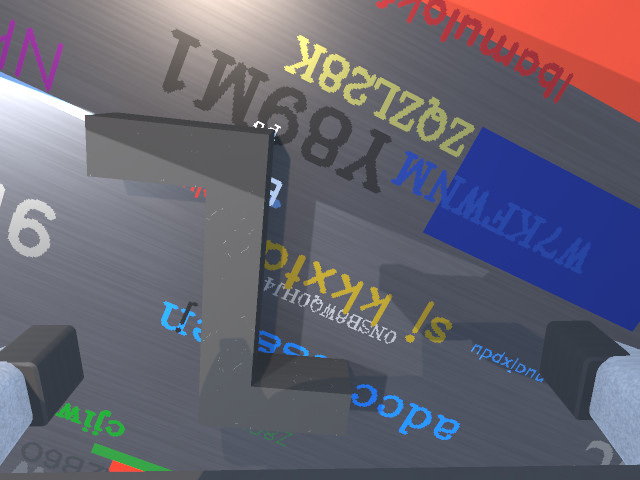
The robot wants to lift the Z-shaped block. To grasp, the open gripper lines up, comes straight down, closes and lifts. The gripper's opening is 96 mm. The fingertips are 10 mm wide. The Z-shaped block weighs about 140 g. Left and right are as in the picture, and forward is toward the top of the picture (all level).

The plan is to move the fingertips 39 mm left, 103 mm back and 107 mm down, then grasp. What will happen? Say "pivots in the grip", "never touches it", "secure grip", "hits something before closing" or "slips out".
hits something before closing

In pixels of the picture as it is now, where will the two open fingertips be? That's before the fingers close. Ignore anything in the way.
(135, 423) and (331, 421)

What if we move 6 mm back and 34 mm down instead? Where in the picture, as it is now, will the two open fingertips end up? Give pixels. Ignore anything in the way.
(142, 306) and (481, 303)

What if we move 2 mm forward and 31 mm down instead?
(134, 286) and (488, 283)

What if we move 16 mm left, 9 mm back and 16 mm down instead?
(52, 351) and (442, 347)

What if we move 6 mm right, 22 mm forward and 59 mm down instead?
(178, 189) and (483, 188)
